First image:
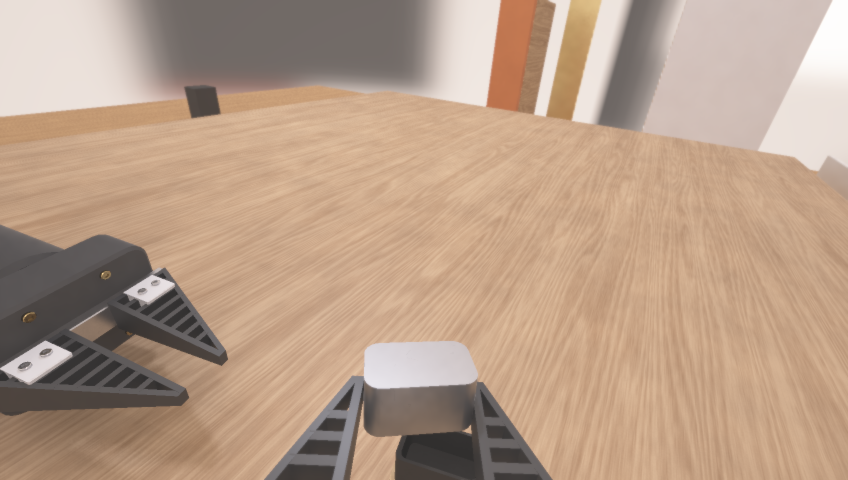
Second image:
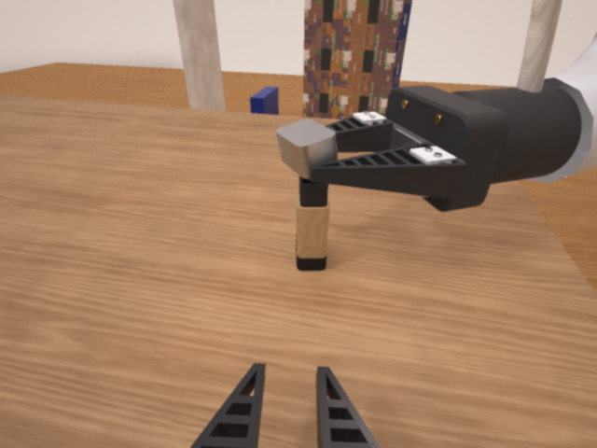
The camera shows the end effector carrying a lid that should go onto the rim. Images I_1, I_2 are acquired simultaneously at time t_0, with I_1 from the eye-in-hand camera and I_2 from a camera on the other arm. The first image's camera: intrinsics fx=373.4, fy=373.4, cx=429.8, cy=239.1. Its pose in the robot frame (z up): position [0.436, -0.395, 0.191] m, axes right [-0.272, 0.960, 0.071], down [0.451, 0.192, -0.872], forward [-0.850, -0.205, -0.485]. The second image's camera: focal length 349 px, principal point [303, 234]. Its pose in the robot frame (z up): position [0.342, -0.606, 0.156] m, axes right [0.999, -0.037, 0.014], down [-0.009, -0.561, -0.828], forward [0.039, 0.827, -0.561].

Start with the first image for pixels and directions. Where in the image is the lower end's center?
[416, 407]
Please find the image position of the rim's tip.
[442, 448]
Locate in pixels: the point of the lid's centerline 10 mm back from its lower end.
[418, 383]
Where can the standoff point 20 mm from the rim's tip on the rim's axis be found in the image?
[447, 410]
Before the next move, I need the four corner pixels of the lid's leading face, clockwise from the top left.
[363, 387], [459, 382], [475, 430], [363, 439]
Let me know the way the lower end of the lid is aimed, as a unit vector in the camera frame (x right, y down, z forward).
[-0.07, 0.95, 0.32]
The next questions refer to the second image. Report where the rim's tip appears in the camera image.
[313, 174]
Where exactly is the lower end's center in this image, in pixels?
[309, 162]
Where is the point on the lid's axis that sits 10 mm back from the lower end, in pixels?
[306, 146]
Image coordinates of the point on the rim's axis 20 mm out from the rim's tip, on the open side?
[314, 143]
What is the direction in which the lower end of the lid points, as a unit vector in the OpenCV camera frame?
[0.16, 0.78, 0.60]
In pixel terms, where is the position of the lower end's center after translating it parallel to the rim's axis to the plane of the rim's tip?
[308, 182]
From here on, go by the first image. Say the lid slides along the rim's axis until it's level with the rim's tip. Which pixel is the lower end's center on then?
[414, 430]
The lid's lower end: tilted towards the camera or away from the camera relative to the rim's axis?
Towards
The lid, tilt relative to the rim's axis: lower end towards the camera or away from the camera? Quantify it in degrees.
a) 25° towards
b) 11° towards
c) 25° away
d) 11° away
b
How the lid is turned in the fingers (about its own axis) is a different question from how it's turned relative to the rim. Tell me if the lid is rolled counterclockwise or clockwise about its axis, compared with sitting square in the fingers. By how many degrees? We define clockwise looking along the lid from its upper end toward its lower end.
8° counterclockwise
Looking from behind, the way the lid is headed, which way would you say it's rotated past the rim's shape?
Counterclockwise.
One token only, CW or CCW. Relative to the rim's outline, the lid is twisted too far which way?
CCW
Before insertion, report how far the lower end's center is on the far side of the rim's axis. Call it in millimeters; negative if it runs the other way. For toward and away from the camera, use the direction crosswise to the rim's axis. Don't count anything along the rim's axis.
+5.1
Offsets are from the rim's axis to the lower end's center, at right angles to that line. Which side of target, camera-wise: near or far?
Far.
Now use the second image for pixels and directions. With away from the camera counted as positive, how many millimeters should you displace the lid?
11.4 mm
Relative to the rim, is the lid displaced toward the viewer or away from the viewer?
Toward the viewer
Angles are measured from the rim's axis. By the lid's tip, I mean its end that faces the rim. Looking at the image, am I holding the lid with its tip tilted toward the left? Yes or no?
No
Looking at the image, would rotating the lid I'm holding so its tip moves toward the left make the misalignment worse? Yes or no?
No
